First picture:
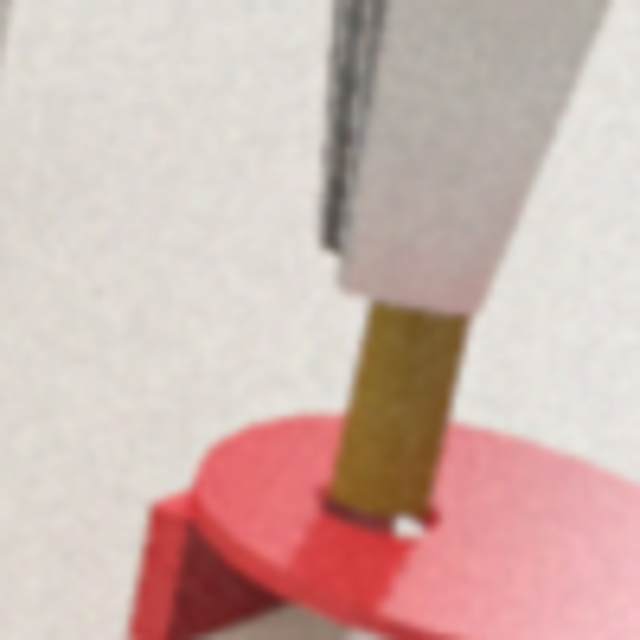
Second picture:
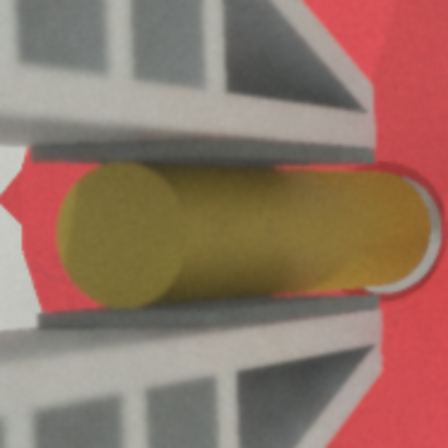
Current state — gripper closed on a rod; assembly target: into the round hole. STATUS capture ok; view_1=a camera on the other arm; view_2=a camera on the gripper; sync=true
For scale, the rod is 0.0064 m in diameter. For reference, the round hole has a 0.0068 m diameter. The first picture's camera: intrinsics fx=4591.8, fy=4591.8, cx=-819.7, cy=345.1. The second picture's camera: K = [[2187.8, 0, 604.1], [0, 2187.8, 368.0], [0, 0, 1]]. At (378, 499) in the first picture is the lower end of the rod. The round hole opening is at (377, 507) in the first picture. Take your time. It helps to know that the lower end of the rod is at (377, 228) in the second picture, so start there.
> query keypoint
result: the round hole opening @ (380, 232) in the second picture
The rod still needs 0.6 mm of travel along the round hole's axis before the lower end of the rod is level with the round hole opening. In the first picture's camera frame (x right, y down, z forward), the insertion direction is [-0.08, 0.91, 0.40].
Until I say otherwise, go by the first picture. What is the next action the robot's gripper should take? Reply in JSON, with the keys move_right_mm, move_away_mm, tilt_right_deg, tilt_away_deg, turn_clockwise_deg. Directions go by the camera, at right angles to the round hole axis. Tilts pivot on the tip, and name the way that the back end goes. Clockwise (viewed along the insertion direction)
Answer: {"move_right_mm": 0.0, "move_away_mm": 0.1, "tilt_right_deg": -1, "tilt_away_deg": -7, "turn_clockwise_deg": 0}
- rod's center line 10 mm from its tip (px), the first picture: (411, 350)
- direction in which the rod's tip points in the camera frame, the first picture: [-0.13, 0.95, 0.29]
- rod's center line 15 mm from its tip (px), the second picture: (259, 231)
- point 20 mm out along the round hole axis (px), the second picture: (231, 184)
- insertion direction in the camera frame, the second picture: [0.26, 0.05, 0.96]
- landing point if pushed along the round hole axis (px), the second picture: (381, 230)
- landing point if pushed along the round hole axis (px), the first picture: (377, 507)
